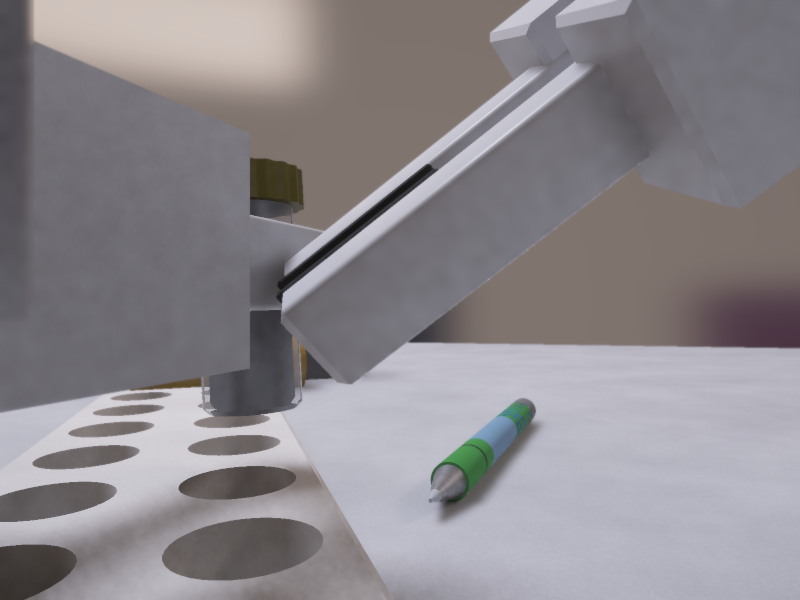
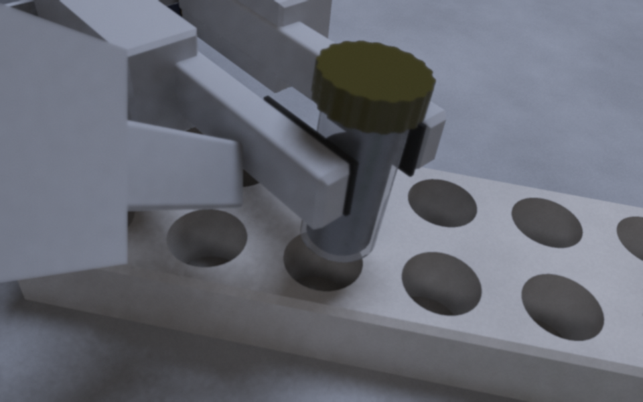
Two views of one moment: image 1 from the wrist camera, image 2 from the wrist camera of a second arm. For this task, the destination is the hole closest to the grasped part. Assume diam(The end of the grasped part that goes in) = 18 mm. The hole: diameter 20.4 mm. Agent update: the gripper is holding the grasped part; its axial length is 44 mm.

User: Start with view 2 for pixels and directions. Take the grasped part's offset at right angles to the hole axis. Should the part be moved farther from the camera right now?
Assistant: Yes
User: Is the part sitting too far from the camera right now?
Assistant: No
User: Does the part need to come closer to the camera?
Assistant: No.
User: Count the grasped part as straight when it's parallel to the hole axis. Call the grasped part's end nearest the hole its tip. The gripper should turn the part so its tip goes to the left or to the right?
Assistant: So the tip goes to the right.
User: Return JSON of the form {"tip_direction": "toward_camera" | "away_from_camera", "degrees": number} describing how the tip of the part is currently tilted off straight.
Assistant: {"tip_direction": "toward_camera", "degrees": 2}
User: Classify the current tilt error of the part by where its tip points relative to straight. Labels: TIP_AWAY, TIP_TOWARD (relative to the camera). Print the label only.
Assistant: TIP_TOWARD
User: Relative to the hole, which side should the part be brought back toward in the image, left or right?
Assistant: Left
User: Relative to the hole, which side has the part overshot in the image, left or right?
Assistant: Right
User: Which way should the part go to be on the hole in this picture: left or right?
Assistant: left
